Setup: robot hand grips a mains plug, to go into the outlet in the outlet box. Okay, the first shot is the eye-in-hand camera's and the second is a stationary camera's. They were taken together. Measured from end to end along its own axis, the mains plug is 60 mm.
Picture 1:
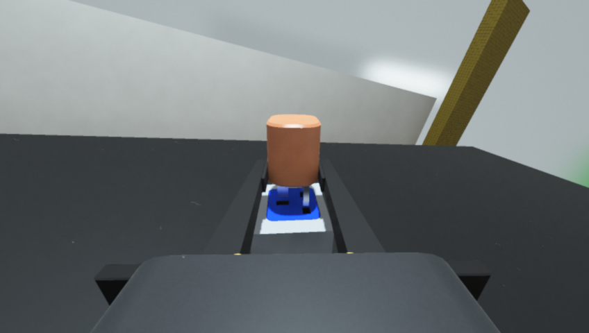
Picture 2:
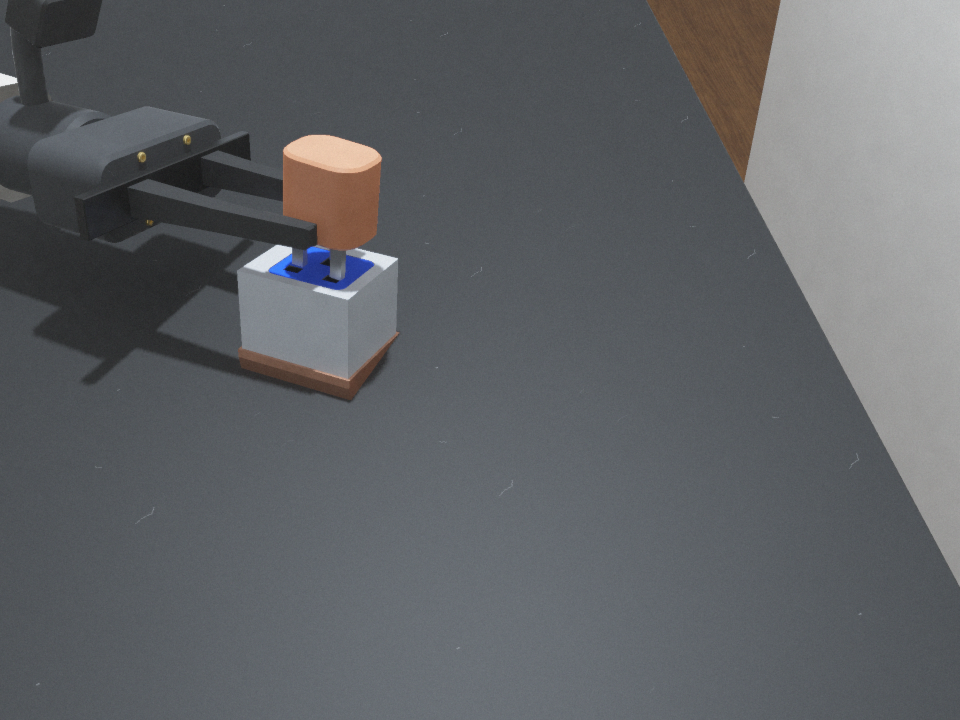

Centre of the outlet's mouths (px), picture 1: (292,202)
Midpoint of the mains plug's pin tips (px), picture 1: (292,196)
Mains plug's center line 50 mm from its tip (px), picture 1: (293,133)
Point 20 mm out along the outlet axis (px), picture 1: (292,179)
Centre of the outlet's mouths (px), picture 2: (322,266)
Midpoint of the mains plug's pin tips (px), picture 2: (328,264)
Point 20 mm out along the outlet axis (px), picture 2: (321,230)
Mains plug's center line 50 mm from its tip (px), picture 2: (332,170)
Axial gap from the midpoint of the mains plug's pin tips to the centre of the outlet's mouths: 2.7 mm
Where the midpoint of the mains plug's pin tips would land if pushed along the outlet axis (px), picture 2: (328,269)
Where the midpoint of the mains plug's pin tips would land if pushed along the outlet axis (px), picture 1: (292,199)
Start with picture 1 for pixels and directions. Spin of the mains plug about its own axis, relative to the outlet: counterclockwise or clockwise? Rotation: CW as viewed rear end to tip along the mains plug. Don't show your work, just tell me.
Clockwise
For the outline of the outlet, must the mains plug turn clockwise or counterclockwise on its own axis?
Counterclockwise
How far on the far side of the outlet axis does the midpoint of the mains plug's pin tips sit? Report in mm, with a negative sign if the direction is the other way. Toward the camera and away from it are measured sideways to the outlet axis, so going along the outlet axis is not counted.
4.2
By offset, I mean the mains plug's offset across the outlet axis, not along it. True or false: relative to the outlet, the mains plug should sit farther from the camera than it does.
False
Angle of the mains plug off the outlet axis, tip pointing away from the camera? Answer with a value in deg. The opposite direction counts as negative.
-3
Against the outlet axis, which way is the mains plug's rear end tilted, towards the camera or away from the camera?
Away
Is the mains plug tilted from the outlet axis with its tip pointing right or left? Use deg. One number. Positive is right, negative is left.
-1
